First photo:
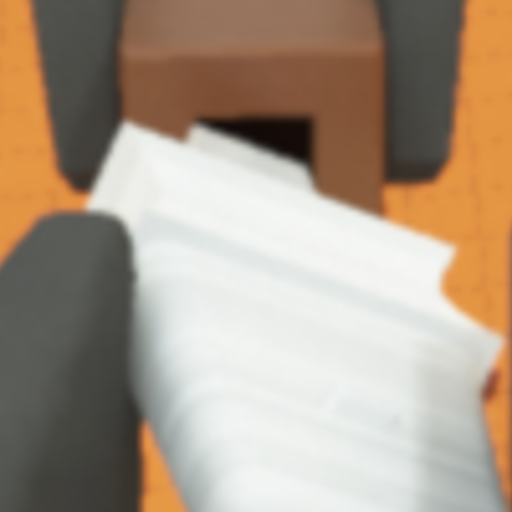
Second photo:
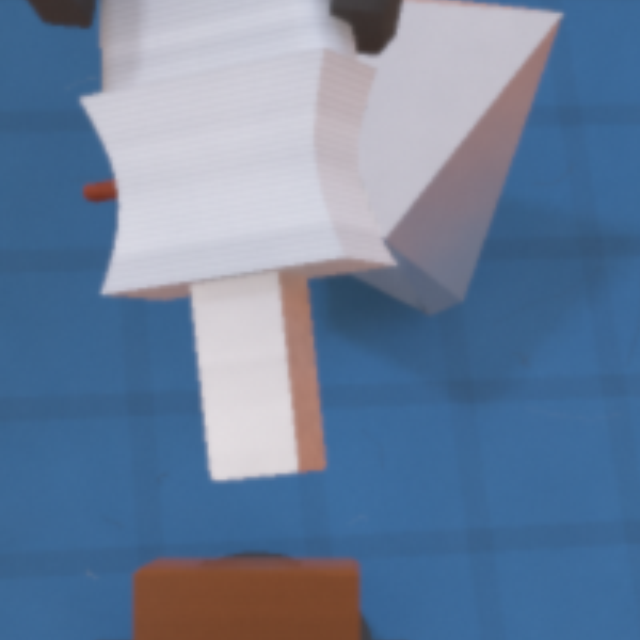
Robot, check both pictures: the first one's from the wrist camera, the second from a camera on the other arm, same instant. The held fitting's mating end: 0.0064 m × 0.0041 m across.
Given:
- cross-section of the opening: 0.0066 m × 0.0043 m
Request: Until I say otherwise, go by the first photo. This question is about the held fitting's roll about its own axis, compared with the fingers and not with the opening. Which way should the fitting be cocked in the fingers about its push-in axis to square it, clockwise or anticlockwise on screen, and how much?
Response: anticlockwise, 25°
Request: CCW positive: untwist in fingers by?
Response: +25°
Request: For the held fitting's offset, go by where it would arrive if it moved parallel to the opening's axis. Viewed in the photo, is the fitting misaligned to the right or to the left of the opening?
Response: Left
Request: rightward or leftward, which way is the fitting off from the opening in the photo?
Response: leftward
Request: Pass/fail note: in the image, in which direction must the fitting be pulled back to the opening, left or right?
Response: Right
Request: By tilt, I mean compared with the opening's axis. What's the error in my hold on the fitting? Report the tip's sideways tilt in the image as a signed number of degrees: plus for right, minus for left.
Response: -6°
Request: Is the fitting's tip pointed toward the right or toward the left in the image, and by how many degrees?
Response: Toward the left, 6°
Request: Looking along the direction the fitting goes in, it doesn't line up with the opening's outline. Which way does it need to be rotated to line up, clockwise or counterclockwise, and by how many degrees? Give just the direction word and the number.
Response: counterclockwise 25
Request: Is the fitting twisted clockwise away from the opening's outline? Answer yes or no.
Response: Yes
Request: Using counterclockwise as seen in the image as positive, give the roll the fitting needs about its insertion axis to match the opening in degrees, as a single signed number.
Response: 25
